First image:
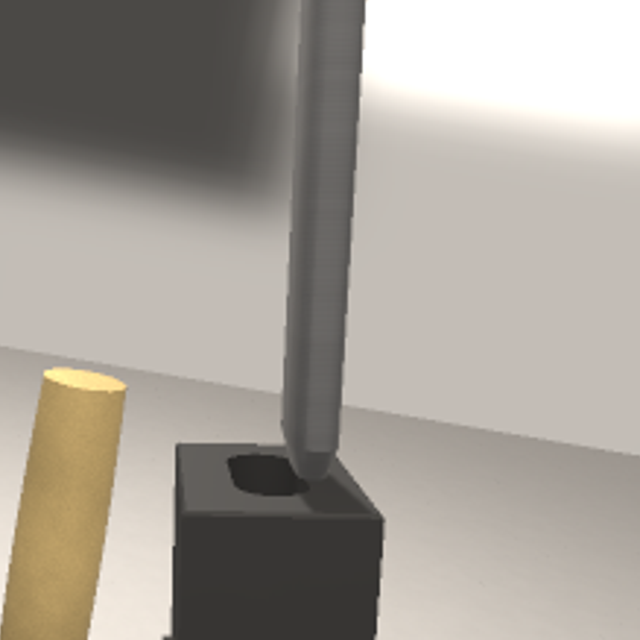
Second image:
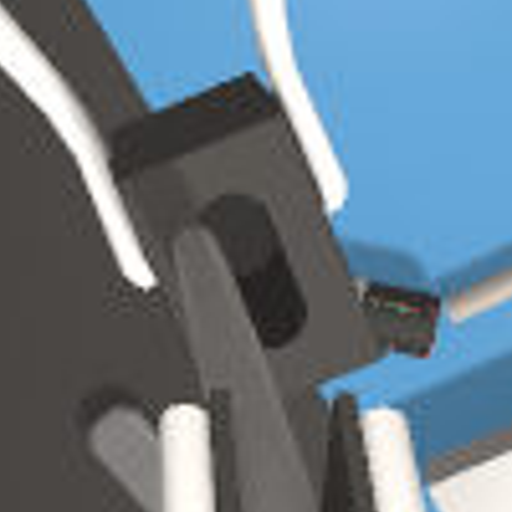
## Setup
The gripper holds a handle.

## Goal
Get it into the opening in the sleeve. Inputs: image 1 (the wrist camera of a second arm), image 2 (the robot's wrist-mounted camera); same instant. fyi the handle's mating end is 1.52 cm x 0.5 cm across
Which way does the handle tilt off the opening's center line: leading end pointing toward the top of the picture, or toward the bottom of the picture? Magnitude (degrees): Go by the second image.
0 degrees
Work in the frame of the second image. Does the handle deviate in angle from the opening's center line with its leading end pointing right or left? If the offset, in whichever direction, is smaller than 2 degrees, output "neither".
neither
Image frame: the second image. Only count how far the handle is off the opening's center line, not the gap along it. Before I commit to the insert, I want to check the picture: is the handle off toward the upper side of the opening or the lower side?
It's off toward the lower side in the picture.
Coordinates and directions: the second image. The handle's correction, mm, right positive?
5 mm
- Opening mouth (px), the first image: (266, 473)
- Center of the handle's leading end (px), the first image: (306, 469)
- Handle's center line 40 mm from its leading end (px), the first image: (326, 105)
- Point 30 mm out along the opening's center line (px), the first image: (278, 208)
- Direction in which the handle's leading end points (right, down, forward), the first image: [-0.02, 0.98, 0.22]
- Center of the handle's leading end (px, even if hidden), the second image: (211, 282)
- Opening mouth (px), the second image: (251, 271)
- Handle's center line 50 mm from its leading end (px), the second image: (254, 430)
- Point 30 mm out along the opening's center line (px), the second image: (280, 346)
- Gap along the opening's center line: 1 mm
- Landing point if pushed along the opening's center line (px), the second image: (211, 280)
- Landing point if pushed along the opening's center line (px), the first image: (306, 476)
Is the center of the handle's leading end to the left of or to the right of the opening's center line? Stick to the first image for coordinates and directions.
Right
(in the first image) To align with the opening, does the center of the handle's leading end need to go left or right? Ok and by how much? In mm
Left, 5 mm
